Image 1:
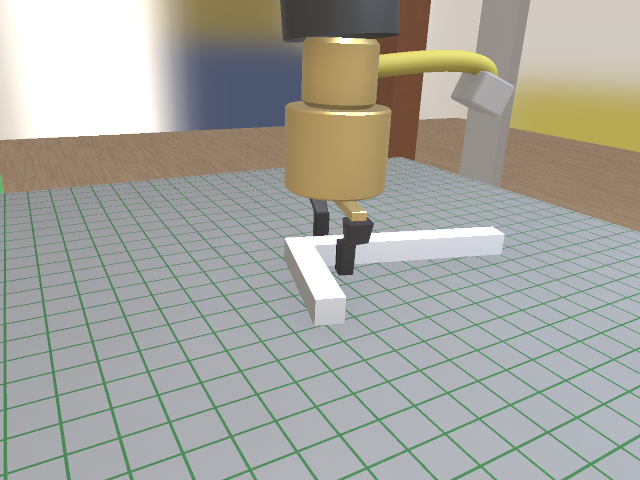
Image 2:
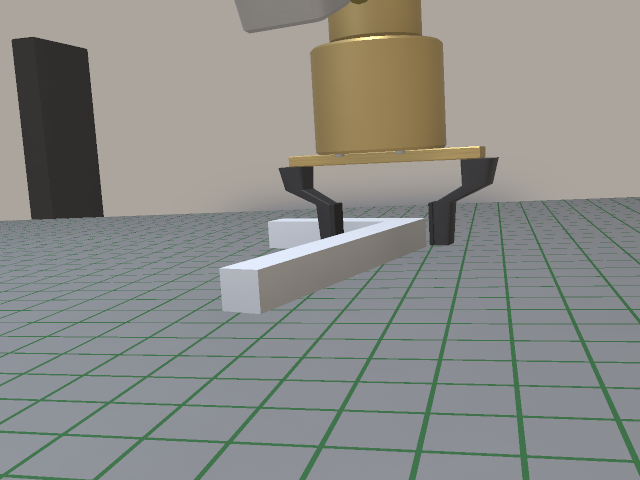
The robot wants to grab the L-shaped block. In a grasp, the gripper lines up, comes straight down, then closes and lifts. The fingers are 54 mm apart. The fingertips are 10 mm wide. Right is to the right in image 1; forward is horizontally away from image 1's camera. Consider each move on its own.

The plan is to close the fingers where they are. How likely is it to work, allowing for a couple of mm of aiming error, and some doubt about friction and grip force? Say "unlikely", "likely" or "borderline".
likely

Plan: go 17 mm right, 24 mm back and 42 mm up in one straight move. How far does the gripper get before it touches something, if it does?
All the way

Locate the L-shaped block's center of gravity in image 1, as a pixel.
[373, 256]

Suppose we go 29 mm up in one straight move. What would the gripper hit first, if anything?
Nothing

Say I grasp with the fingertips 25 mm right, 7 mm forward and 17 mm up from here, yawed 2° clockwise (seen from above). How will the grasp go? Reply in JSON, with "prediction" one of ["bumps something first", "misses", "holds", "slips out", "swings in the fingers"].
{"prediction": "misses"}

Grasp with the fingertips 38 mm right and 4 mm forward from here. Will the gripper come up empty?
No.
